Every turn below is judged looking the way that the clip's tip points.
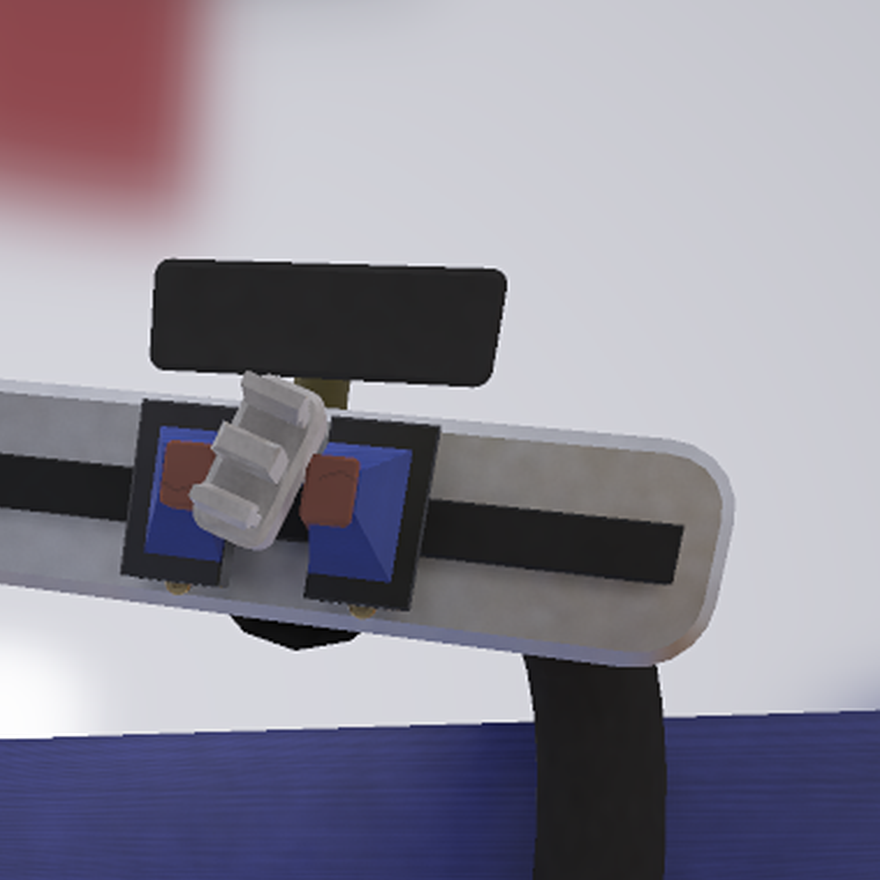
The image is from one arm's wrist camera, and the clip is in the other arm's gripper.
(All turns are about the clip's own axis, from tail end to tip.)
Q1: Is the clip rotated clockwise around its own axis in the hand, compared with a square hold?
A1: no
